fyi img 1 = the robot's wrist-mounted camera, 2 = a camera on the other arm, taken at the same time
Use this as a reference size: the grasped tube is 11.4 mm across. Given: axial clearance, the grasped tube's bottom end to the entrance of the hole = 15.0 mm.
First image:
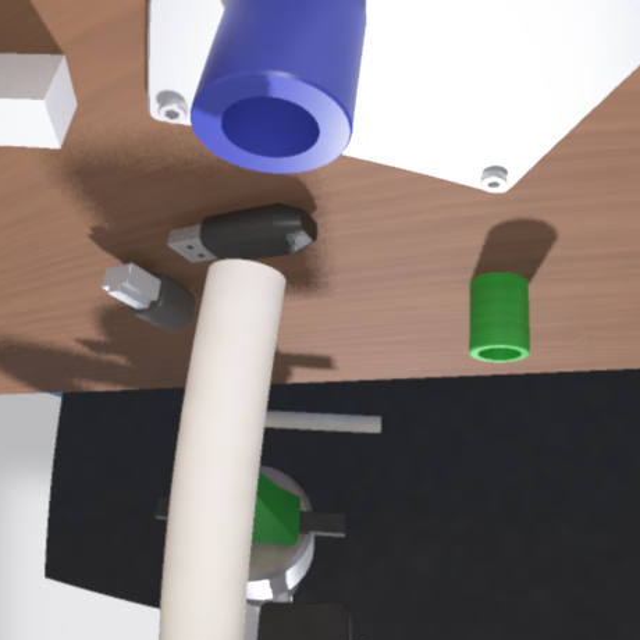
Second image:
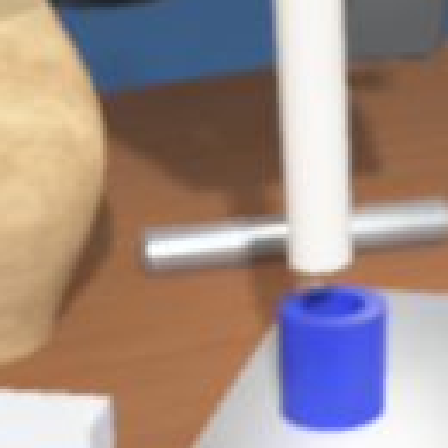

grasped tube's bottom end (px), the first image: (246, 276)
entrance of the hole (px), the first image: (270, 129)
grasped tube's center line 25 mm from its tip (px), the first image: (218, 449)
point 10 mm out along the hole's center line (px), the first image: (257, 191)
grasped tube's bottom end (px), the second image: (320, 259)
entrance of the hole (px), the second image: (332, 304)
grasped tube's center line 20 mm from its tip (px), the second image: (315, 151)
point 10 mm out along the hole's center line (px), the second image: (332, 255)
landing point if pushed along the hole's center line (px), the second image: (320, 335)
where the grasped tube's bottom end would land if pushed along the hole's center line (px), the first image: (261, 188)
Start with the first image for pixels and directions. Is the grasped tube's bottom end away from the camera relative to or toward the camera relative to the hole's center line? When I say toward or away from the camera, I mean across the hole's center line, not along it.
away
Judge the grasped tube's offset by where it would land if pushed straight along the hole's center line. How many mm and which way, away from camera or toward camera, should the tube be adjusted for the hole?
15.4 mm toward the camera.
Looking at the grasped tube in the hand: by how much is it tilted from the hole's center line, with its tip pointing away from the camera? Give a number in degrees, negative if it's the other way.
-1.4
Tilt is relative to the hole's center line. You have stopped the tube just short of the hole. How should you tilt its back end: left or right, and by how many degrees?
Right, 2.2°
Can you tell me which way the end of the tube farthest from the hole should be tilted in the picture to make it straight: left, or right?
Right
